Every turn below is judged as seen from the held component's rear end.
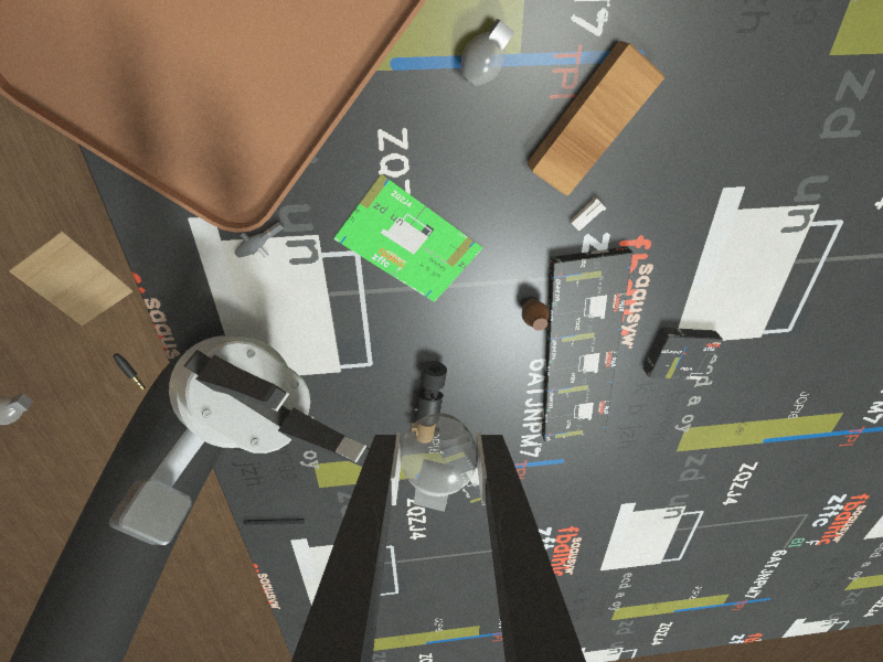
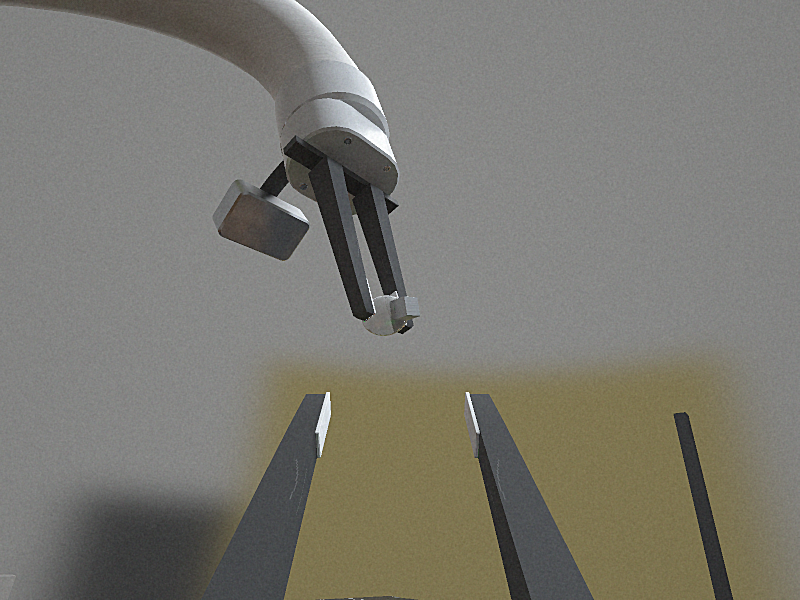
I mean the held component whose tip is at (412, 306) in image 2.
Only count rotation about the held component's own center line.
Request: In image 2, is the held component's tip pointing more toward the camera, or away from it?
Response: toward
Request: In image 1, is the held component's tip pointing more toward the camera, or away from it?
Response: away
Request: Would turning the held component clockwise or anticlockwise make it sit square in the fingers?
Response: anticlockwise
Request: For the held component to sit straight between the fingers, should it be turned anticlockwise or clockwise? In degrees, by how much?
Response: anticlockwise, 12 degrees
